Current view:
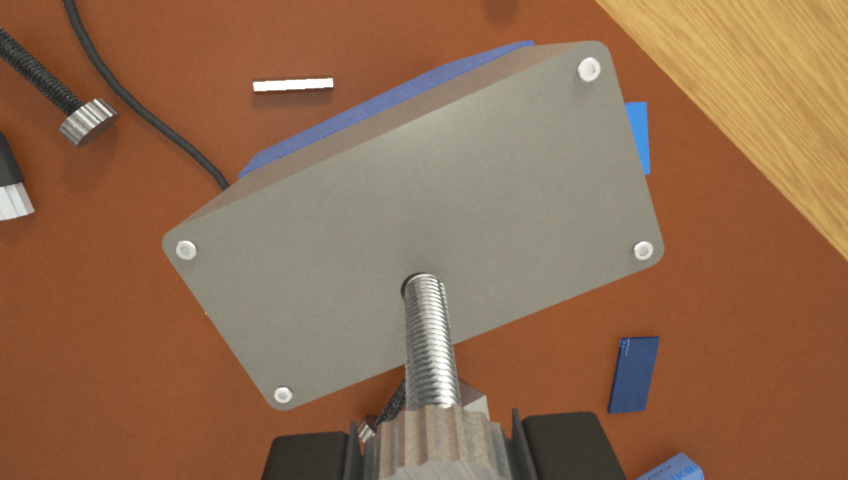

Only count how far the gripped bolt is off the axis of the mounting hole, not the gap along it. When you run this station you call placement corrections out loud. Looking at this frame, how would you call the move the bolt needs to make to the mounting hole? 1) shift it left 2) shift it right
1
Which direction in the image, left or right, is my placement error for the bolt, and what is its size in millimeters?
Right, 0.9 mm
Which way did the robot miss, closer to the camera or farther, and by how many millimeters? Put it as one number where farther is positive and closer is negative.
-1.2 mm
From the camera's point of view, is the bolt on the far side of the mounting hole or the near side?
The near side
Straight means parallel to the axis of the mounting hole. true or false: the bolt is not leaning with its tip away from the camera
true
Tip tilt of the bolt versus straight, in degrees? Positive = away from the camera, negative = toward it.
-8°
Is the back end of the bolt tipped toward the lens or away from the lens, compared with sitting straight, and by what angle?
Away from the lens, 8°
